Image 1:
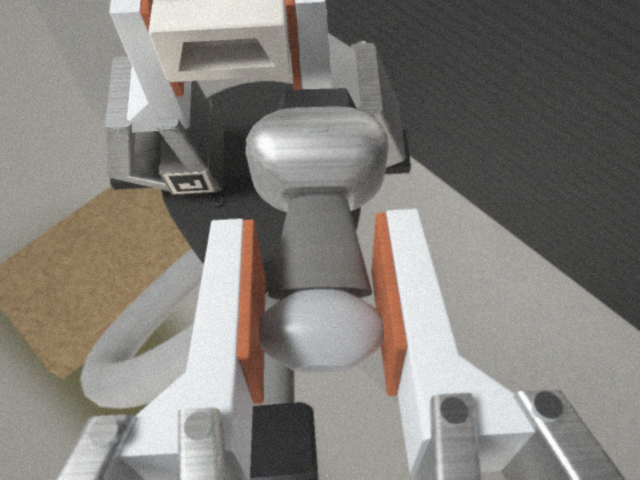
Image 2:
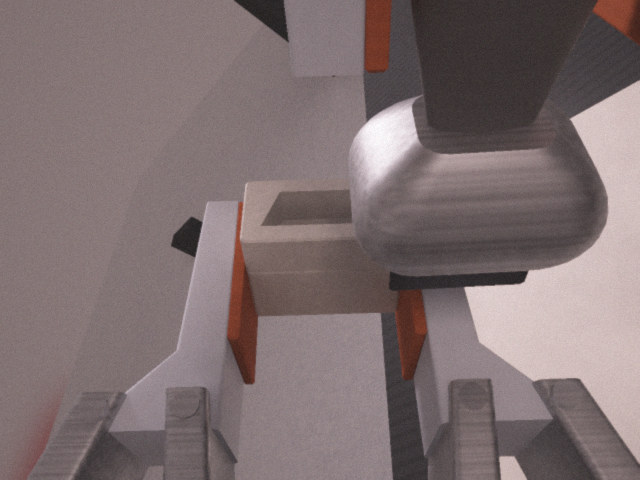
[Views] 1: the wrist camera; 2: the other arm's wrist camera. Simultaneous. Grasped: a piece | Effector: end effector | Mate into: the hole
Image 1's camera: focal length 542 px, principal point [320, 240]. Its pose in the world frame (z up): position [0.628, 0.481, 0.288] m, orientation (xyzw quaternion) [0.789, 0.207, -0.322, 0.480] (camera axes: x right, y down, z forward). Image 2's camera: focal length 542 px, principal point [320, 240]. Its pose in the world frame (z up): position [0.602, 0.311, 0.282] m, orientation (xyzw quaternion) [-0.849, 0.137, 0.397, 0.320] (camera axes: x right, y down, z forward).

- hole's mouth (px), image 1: [223, 55]
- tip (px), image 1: [316, 99]
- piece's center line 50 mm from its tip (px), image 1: [319, 270]
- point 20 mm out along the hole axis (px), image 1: [220, 120]
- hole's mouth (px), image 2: [323, 206]
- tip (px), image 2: [451, 269]
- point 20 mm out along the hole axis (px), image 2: [320, 123]
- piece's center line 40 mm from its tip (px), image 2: [492, 63]
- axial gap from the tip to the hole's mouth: 0.0005 m
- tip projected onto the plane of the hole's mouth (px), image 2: [451, 271]
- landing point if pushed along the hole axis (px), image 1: [316, 97]
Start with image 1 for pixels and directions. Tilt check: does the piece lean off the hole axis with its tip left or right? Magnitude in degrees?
right, 2°
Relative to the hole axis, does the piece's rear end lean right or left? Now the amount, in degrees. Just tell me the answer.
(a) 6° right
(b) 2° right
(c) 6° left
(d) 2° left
d
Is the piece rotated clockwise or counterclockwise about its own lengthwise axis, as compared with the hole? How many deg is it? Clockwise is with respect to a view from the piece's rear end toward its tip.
0°
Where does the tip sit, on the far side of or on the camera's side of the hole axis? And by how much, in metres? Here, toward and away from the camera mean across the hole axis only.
far side, 0.0147 m
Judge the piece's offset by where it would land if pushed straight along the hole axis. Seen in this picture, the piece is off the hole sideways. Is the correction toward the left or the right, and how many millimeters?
Toward the left, 23.4 mm
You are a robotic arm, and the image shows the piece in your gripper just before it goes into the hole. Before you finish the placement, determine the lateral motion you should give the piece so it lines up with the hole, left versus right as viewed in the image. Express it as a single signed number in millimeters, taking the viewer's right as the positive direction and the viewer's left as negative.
-23.4 mm
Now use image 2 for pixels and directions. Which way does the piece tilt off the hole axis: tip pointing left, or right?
right
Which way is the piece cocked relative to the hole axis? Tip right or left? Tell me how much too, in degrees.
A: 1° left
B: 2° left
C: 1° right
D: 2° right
D
